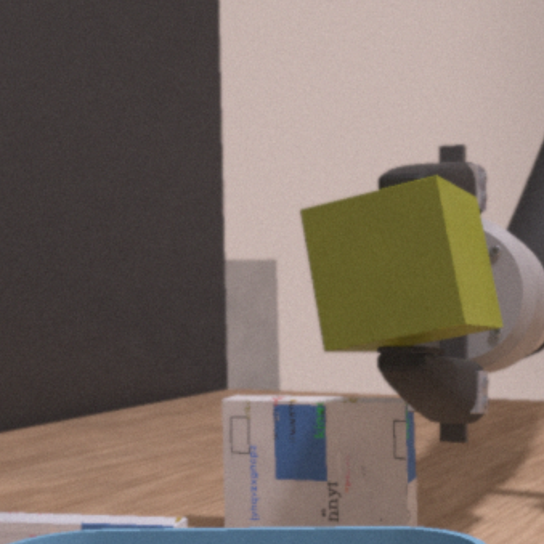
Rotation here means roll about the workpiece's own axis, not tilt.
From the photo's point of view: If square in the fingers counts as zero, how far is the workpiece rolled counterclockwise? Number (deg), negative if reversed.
11
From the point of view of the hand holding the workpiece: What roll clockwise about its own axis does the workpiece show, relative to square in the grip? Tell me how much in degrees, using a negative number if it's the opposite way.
11
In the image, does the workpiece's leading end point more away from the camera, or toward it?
toward
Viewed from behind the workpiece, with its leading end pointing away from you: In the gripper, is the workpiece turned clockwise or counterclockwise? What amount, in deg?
11 degrees clockwise
